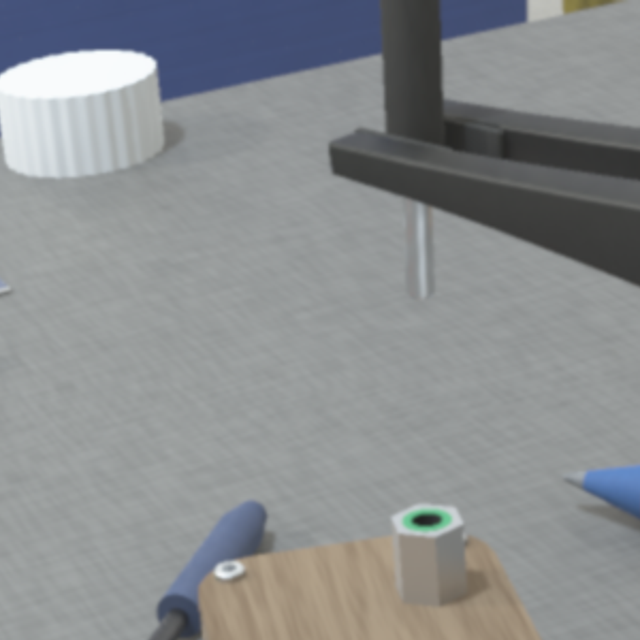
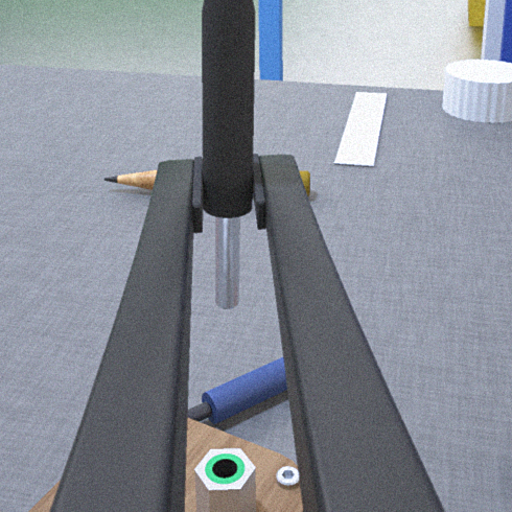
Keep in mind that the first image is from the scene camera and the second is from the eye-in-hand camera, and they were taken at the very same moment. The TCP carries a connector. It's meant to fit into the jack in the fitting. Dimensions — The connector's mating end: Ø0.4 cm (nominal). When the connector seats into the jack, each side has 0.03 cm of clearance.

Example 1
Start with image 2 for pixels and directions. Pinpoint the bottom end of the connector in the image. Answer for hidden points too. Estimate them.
[227, 304]

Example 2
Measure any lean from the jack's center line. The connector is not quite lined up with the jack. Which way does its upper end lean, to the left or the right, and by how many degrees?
To the right, 2°

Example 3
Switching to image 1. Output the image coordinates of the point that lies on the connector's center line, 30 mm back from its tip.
[413, 84]

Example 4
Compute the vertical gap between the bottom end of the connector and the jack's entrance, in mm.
34.5 mm

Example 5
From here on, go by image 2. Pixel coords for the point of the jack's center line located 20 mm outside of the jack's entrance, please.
[221, 376]

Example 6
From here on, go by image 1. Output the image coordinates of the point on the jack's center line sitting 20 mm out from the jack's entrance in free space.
[419, 394]

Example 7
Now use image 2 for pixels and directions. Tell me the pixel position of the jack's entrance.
[225, 468]

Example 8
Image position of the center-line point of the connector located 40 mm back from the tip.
[228, 73]

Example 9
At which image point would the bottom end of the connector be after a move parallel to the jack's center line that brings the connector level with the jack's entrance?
[232, 468]

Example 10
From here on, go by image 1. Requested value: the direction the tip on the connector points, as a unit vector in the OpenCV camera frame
[0.09, 0.90, 0.43]

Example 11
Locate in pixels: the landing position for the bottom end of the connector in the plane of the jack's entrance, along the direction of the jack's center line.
[434, 517]

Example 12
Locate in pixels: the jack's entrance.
[427, 520]

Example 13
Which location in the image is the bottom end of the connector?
[420, 296]

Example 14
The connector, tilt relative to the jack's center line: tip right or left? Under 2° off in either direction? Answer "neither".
neither

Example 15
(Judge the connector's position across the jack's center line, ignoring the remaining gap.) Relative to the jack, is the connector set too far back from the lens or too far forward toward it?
Too far back from the lens, 0.8 mm.
